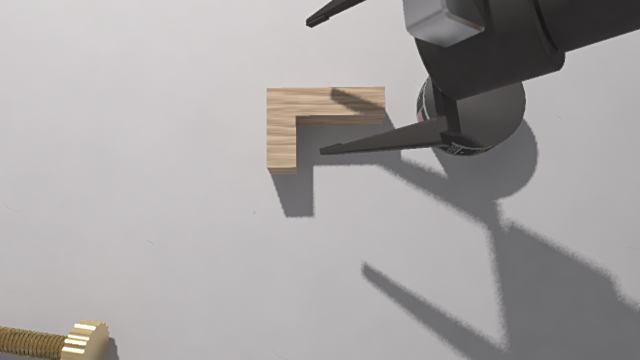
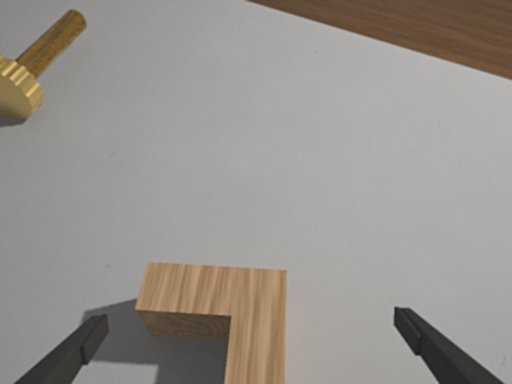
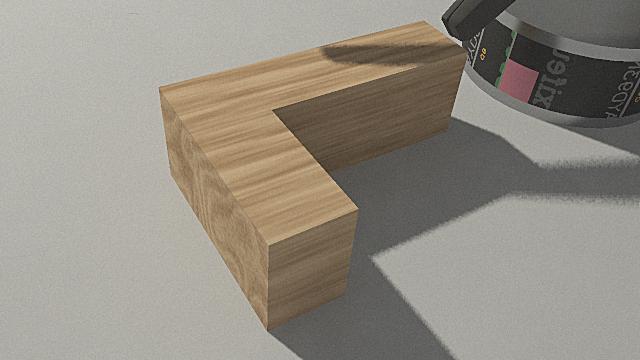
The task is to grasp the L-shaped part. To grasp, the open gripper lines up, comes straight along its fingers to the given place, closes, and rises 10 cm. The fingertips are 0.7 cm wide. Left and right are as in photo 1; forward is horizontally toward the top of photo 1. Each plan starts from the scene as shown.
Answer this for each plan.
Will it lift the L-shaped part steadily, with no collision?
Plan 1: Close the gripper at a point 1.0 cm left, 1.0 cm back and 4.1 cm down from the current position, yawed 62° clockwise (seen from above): No
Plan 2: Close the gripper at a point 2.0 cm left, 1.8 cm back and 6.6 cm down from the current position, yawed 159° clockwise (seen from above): Yes
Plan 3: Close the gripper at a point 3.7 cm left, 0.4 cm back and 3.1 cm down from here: No
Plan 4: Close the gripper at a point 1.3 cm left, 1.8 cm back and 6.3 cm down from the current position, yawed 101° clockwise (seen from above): Yes
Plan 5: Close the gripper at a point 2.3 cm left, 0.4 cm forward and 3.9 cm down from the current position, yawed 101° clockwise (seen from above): No
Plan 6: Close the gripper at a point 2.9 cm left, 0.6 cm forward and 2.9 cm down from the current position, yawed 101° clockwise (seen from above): No
